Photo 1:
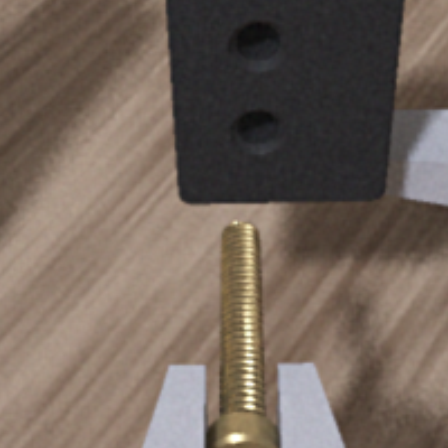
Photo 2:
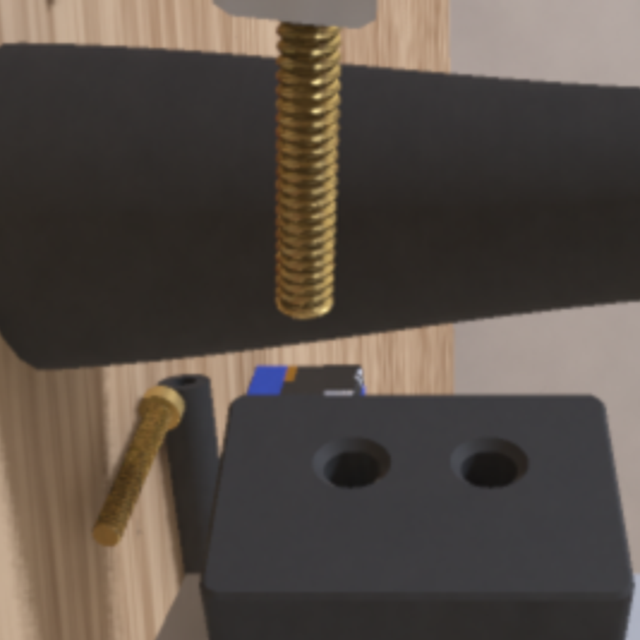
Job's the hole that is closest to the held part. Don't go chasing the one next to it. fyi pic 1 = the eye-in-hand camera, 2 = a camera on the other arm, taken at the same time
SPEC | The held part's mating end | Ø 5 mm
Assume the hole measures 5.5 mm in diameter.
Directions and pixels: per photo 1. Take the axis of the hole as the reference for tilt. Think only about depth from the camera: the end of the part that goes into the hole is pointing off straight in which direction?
Away from the camera

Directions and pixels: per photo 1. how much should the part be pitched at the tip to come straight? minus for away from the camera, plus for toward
+4°

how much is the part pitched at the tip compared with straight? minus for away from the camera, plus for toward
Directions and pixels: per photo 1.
-4°

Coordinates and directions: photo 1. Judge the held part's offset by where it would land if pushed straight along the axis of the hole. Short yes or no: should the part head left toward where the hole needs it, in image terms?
No

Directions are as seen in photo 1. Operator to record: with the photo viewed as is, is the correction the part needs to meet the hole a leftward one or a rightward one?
Rightward

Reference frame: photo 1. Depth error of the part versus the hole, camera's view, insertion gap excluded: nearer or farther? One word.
farther

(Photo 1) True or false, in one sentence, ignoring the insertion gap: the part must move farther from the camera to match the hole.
False, it must not move farther from the camera.

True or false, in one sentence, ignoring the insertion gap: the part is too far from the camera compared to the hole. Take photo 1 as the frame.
True, it is too far from the camera.
